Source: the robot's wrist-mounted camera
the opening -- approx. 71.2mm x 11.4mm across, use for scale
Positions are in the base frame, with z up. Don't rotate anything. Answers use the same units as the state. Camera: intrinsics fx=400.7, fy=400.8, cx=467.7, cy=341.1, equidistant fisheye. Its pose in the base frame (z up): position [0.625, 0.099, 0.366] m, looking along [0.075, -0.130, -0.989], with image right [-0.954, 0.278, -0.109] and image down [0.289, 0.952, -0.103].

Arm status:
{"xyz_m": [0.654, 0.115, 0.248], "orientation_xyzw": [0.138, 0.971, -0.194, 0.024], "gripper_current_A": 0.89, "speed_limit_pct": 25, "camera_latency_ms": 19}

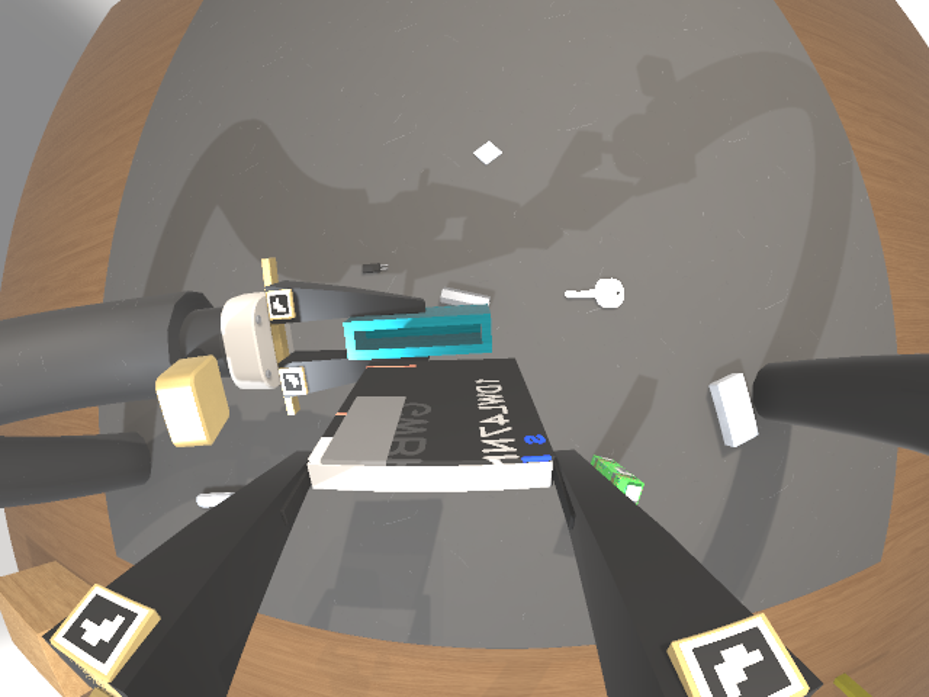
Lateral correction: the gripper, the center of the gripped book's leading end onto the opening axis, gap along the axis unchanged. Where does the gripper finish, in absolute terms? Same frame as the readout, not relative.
[0.666, 0.103, 0.253]
